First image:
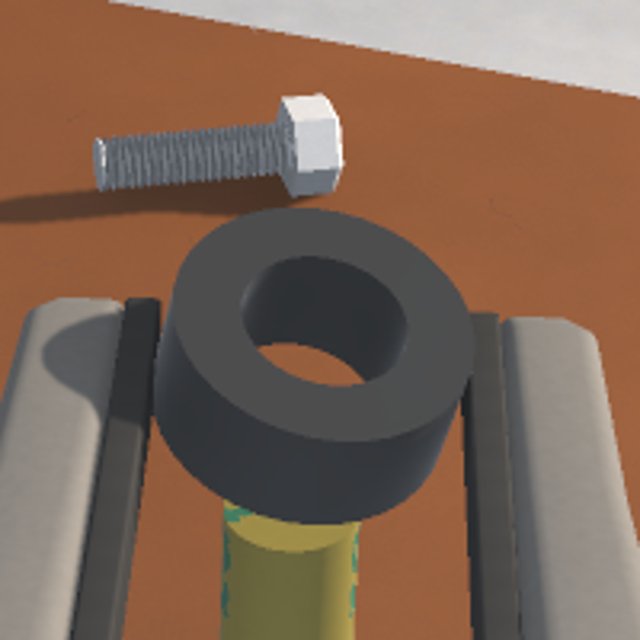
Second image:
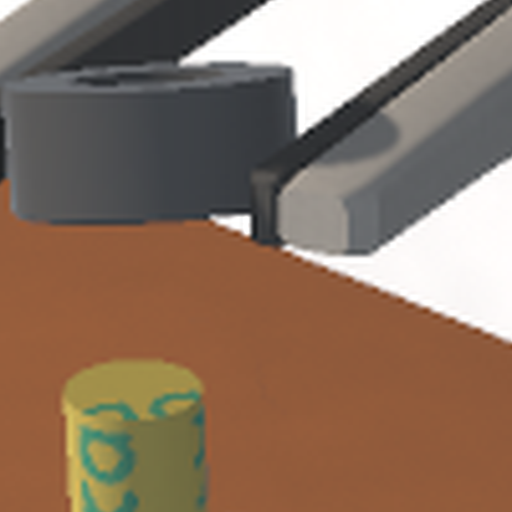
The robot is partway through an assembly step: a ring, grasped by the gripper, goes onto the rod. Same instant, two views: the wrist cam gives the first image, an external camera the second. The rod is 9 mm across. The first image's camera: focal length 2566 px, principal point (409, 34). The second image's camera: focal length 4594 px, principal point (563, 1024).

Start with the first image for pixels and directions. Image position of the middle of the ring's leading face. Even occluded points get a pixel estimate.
(297, 406)

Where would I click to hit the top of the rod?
(291, 508)

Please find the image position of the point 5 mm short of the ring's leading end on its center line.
(314, 354)

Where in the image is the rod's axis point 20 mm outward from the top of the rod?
(302, 250)

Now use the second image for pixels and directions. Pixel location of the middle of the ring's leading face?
(157, 206)

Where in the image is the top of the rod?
(133, 389)

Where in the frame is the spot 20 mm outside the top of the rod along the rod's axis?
(118, 100)

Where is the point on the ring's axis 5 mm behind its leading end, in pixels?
(151, 128)

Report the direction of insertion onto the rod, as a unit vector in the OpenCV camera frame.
[0.00, 0.83, 0.56]

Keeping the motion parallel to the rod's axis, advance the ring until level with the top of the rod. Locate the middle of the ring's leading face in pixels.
(164, 364)

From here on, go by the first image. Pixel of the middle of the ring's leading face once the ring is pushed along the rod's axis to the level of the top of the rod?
(291, 549)

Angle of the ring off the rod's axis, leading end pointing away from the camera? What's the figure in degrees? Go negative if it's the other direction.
14

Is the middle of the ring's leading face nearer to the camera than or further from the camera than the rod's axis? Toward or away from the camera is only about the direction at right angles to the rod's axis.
nearer

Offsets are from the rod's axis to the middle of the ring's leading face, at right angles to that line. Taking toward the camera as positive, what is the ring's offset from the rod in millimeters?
4.3 mm

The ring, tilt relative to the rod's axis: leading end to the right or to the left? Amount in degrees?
left, 10 deg

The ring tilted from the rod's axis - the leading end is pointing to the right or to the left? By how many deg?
left, 10 deg
